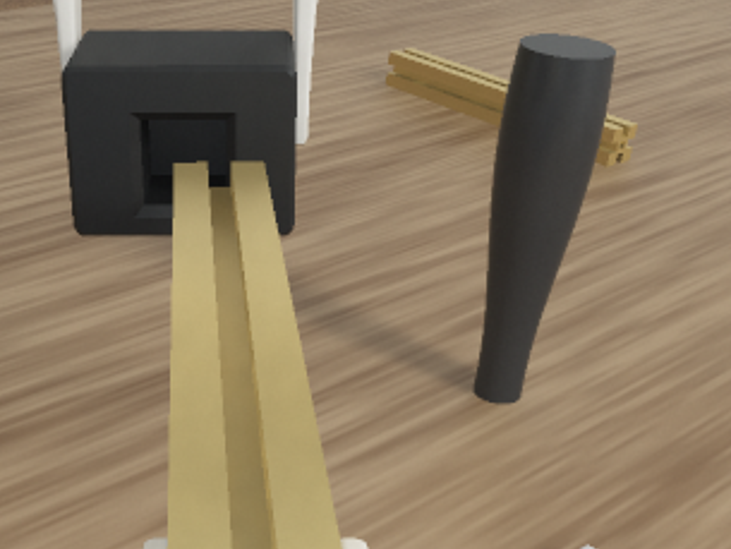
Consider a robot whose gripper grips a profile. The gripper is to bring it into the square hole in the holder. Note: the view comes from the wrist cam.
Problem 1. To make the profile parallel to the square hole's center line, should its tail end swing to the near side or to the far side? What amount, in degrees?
1 deg to the far side
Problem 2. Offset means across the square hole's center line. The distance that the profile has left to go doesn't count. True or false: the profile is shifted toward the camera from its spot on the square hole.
False
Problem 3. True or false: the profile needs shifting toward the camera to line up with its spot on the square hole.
True
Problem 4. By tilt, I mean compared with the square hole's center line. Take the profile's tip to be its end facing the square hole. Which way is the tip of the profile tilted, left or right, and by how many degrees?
Left, 3 degrees
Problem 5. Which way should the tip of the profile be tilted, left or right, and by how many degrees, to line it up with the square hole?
Right, 3 degrees
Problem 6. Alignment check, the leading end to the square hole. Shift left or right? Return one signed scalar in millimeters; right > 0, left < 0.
-7.1
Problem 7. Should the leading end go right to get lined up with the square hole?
No
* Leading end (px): x=219, y=206
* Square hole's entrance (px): x=183, y=166
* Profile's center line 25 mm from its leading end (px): x=224, y=258
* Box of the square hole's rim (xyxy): [138, 122, 227, 208]
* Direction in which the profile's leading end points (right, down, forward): [-0.05, -0.55, 0.84]
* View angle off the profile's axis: 18 deg
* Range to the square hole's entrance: 22.4 cm
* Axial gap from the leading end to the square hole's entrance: 14.6 mm
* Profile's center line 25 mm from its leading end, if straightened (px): x=215, y=260
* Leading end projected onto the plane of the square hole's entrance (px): x=221, y=179
